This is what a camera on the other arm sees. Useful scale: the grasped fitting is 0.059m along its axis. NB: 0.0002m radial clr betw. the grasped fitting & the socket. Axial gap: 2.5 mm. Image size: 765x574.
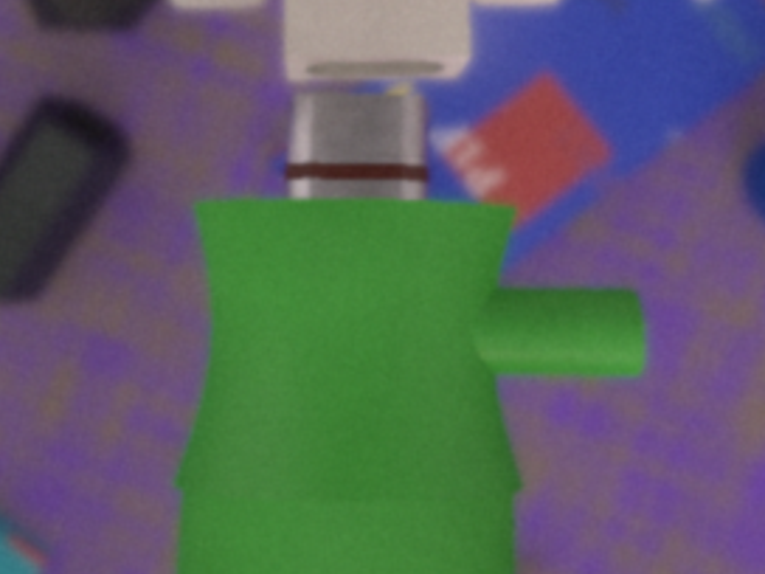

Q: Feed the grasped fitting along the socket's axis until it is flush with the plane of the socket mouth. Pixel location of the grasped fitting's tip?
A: [357, 58]
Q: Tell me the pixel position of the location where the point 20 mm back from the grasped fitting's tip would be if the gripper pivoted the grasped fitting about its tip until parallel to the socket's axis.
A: [364, 449]
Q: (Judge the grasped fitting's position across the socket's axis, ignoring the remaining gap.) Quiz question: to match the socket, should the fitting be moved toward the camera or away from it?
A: Away from it
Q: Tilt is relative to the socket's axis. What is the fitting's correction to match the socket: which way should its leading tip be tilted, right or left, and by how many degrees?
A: Left, 2 degrees
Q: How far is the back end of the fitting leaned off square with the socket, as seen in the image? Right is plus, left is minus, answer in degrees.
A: -2°
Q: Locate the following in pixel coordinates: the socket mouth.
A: [375, 69]
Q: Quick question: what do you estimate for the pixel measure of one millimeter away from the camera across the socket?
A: 3.0
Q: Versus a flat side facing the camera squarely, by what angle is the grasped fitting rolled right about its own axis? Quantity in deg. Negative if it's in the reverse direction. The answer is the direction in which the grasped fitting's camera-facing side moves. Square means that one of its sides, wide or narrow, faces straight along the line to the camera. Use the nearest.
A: -1
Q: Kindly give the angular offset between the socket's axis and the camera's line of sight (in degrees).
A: 79 deg
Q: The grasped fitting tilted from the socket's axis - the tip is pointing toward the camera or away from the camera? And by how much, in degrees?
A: 0 deg
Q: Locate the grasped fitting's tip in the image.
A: [358, 98]
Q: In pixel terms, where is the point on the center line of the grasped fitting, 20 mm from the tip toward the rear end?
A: [349, 449]
